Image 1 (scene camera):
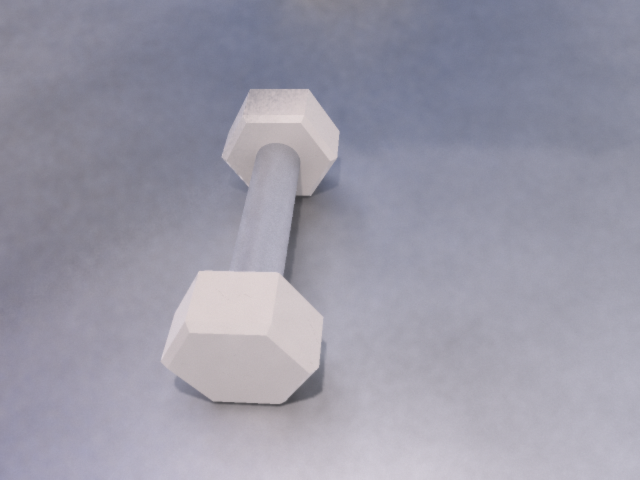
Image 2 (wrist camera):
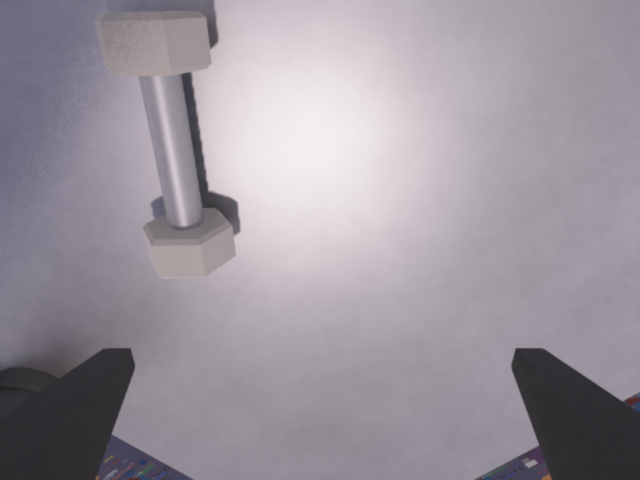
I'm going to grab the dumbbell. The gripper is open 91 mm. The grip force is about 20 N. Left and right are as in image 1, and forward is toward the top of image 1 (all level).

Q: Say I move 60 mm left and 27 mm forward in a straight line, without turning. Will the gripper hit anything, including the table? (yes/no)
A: no
